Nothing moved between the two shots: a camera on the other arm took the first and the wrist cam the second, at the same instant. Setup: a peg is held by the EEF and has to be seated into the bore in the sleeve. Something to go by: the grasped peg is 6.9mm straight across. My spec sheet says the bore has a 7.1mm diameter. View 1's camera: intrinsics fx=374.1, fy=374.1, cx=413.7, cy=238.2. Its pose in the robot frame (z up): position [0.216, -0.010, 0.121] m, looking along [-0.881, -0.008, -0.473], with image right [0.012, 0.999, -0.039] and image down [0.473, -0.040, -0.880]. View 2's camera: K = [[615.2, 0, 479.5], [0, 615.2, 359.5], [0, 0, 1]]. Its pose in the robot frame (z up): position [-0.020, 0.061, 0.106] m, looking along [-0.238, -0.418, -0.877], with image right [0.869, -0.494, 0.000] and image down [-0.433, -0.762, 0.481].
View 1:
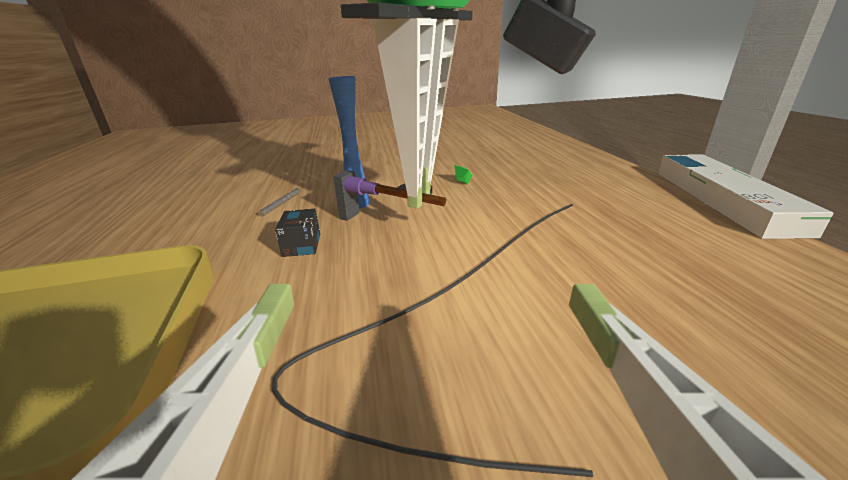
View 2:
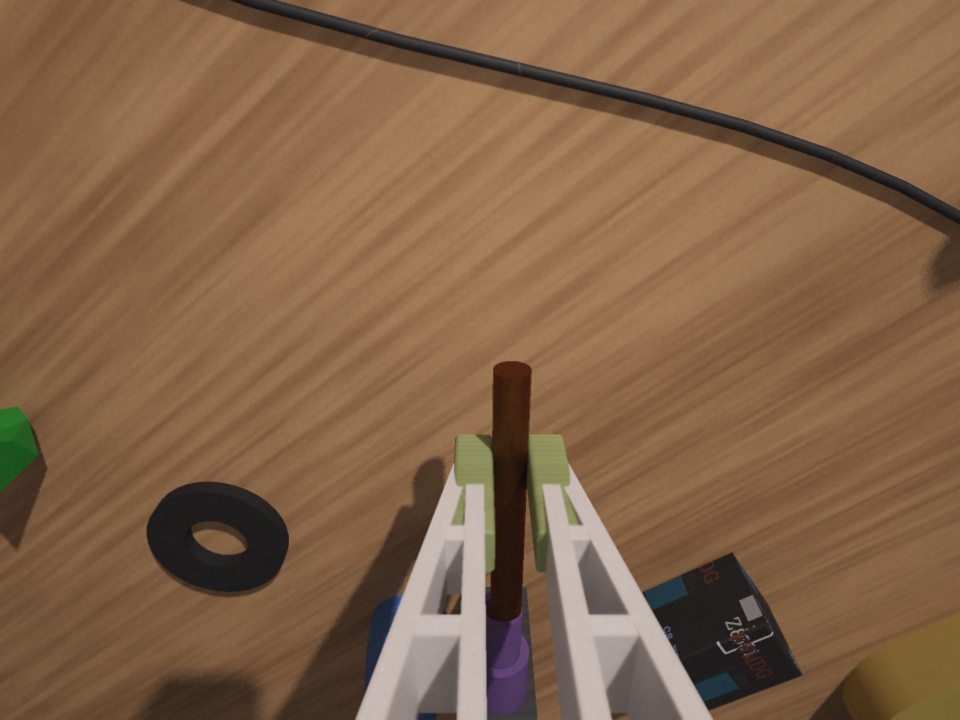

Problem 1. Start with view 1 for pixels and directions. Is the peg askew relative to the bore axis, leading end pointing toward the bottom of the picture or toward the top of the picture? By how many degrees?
Up, 2 deg

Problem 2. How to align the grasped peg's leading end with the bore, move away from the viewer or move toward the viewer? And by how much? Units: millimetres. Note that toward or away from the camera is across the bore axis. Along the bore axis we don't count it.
Away, 1.7 mm

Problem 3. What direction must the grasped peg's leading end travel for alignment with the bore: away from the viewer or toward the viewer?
Away

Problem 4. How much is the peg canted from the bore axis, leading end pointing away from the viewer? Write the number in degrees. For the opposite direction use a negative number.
-1

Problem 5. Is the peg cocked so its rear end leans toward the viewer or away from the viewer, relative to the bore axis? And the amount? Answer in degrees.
Away, 1 deg
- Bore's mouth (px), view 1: [377, 189]
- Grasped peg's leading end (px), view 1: [378, 188]
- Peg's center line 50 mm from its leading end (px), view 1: [433, 199]
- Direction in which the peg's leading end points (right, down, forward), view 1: [-0.88, -0.23, 0.43]
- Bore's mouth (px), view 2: [500, 608]
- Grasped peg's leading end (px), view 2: [506, 608]
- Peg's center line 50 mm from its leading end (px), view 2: [511, 413]
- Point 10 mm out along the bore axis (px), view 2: [501, 576]
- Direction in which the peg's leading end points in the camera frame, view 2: [0.00, 0.89, 0.45]
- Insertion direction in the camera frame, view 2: [0.00, 0.88, 0.48]
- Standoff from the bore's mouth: 1.8 mm
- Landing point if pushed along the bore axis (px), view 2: [505, 613]
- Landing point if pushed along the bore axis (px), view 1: [376, 187]
